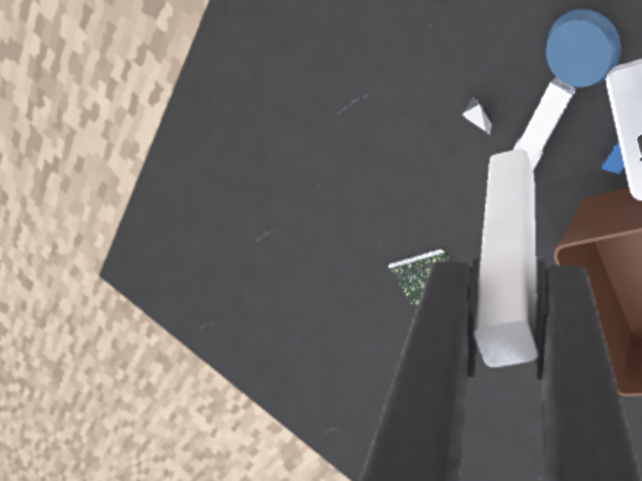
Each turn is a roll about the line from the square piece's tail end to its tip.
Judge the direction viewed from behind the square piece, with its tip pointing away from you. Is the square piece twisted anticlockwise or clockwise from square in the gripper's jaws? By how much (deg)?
16 deg anticlockwise

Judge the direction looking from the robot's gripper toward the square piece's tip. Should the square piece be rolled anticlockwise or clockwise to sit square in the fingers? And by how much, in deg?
16 deg clockwise

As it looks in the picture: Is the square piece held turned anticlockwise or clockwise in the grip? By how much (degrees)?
16 deg anticlockwise
